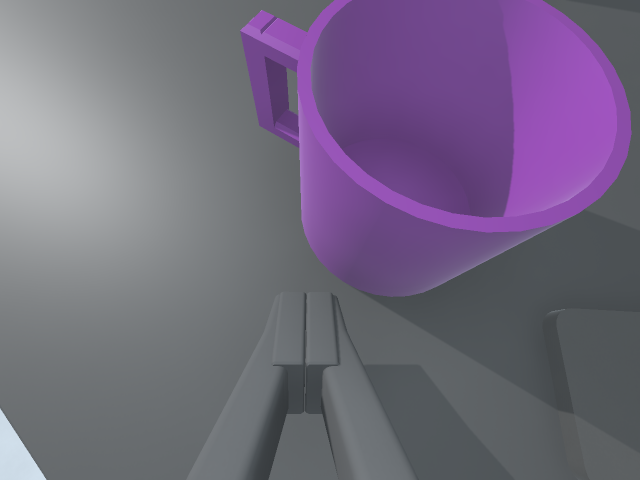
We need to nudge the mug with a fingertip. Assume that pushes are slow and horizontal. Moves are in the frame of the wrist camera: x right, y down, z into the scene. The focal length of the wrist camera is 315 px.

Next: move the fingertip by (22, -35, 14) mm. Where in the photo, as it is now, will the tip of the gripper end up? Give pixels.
(360, 225)

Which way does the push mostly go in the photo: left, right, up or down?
up

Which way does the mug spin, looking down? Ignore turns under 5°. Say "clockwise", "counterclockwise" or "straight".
straight

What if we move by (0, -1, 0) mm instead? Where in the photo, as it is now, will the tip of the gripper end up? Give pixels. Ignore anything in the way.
(306, 314)

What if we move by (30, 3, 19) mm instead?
(378, 313)

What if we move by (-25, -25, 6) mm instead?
(243, 248)

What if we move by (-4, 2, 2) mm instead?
(294, 319)
